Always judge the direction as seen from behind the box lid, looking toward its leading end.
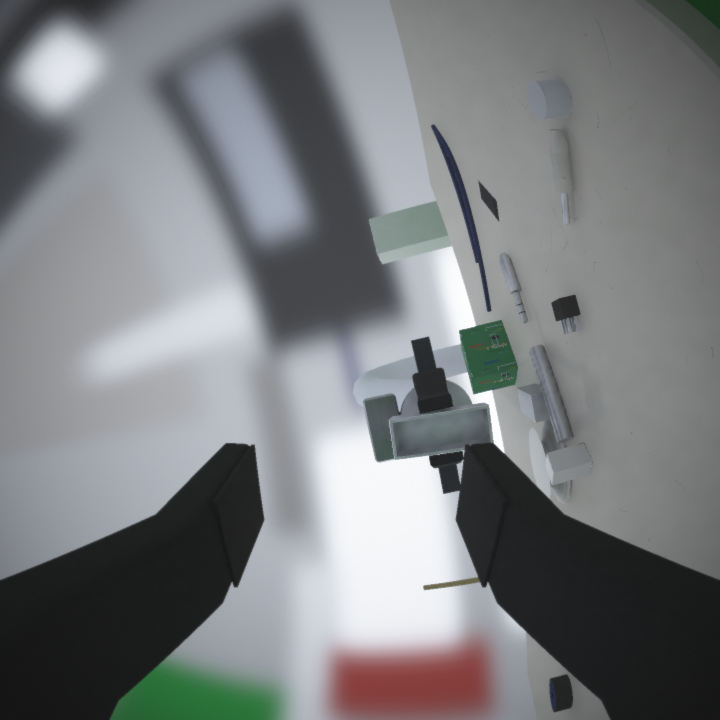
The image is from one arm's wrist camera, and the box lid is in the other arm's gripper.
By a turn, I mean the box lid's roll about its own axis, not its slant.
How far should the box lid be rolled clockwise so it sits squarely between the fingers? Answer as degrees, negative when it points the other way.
4
